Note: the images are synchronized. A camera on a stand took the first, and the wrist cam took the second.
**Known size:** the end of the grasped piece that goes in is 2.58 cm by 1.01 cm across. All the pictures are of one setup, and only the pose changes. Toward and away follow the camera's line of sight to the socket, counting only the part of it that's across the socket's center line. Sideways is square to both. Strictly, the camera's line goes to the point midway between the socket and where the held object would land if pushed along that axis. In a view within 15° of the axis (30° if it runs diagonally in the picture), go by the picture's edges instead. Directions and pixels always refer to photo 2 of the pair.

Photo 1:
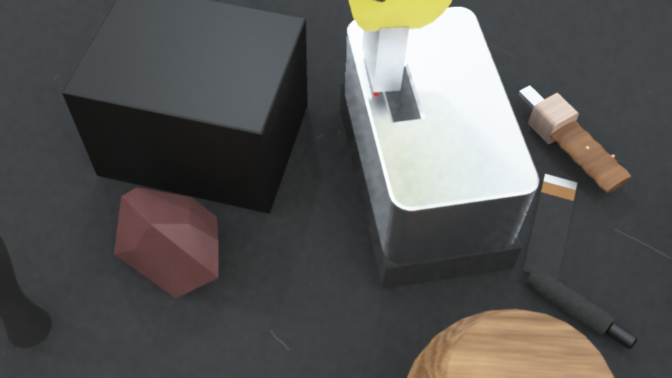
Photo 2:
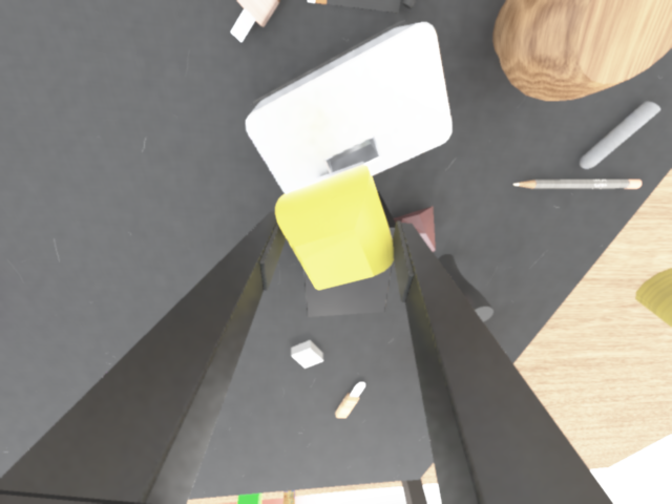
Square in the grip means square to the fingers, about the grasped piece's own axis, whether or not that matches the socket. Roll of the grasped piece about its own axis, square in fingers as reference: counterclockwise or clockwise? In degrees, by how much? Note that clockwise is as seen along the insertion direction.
25 degrees counterclockwise
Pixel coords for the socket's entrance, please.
x=352, y=159

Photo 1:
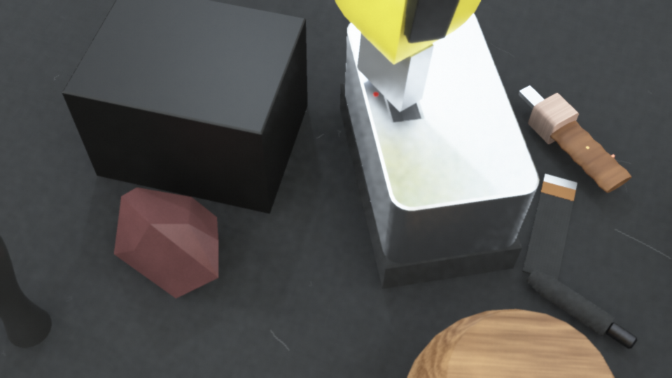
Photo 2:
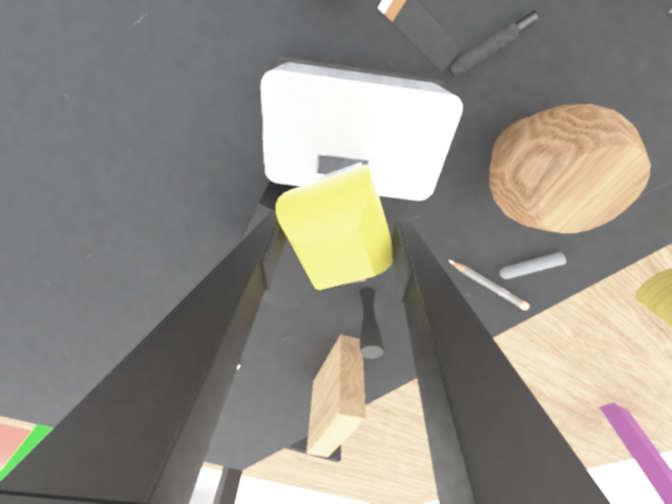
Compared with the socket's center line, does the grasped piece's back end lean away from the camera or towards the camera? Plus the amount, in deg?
2 degrees towards
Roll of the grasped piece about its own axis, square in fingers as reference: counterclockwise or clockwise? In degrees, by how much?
24 degrees counterclockwise
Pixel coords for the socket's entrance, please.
x=342, y=168

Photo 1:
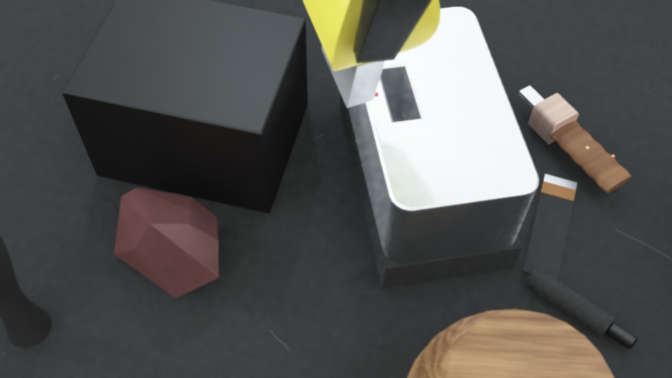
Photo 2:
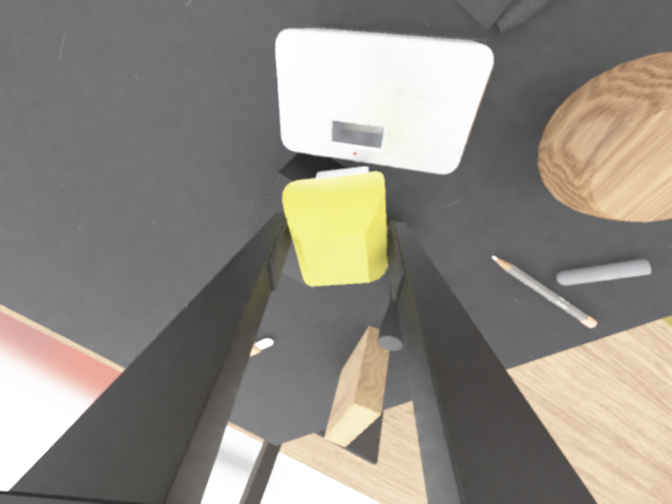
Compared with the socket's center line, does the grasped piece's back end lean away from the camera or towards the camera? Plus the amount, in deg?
8 degrees towards
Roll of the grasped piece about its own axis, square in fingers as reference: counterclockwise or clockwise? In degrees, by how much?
12 degrees counterclockwise
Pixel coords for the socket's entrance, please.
x=356, y=135

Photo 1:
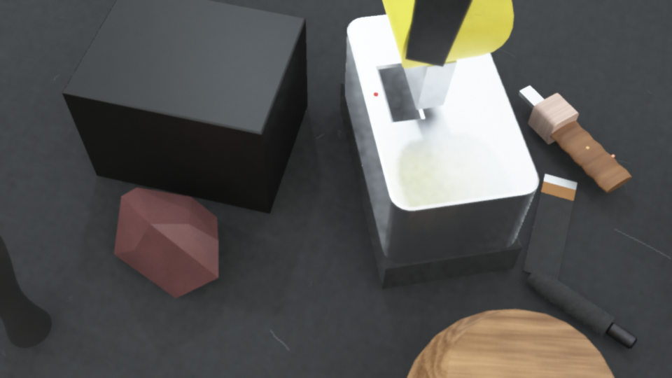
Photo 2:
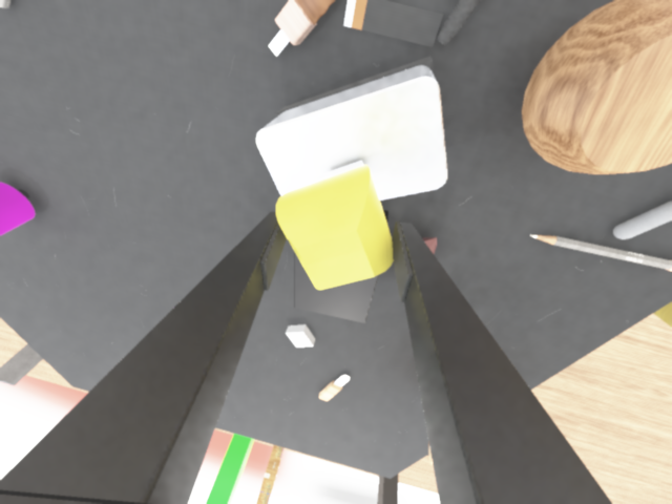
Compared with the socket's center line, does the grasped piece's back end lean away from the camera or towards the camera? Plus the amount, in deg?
5 degrees towards
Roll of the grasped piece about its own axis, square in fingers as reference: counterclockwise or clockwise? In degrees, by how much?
24 degrees counterclockwise
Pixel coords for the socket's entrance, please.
x=346, y=185

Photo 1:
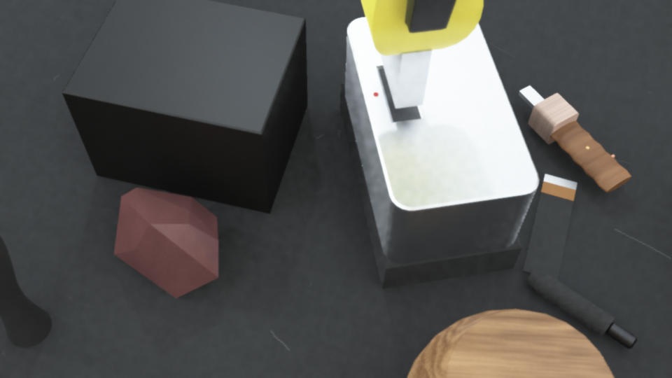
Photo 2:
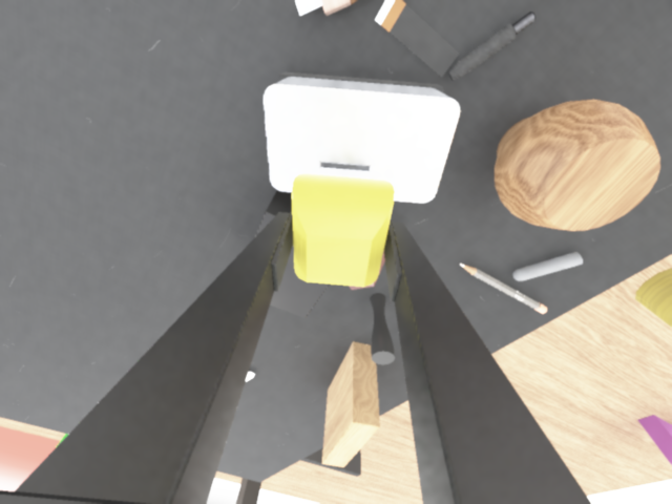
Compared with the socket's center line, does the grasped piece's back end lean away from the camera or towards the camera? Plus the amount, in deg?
0 degrees
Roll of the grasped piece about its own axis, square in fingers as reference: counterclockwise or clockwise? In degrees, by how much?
0 degrees
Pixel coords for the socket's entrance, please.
x=344, y=174
